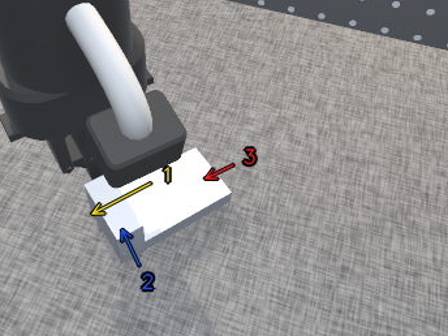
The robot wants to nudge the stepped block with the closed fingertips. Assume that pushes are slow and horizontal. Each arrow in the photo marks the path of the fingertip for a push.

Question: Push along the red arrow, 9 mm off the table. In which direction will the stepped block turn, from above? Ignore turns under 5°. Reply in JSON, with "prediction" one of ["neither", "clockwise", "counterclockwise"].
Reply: {"prediction": "neither"}
